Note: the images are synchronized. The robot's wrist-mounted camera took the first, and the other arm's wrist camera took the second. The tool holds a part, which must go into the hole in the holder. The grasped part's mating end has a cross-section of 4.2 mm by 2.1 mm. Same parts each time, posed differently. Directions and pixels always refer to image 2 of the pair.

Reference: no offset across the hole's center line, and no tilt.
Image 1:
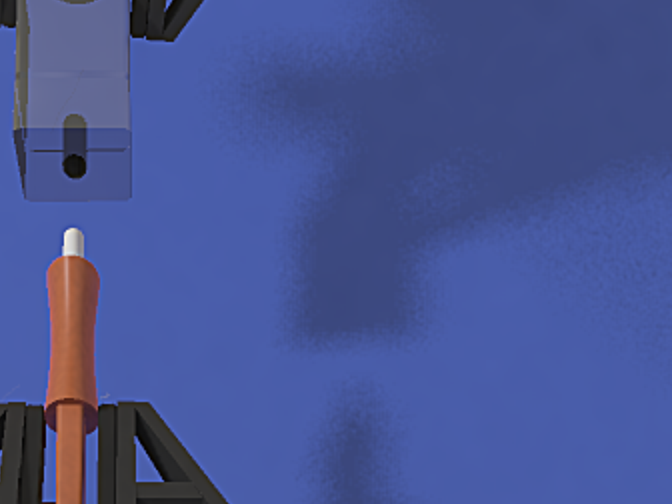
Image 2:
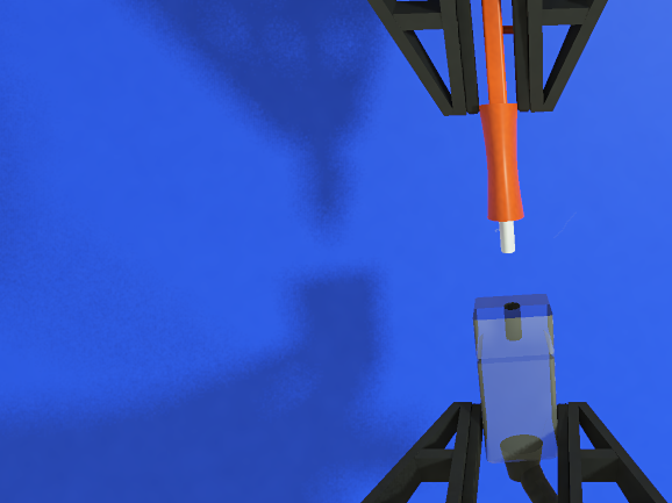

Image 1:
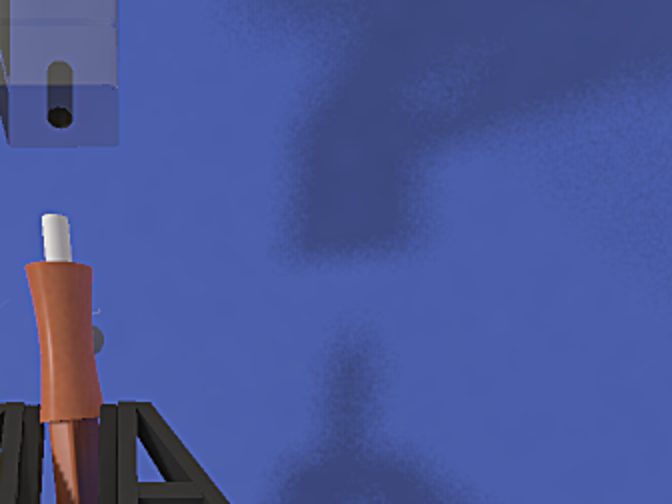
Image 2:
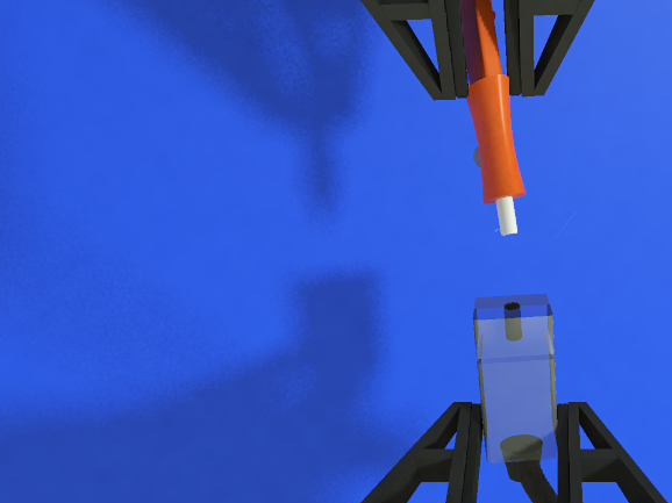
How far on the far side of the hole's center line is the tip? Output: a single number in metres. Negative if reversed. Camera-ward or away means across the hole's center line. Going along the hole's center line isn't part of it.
-0.0017

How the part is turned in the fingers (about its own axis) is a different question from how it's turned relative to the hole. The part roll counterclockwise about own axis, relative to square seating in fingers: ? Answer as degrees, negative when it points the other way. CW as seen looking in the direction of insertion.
19

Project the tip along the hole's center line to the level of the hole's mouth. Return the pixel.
(514, 308)

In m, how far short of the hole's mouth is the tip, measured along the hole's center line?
0.0110 m
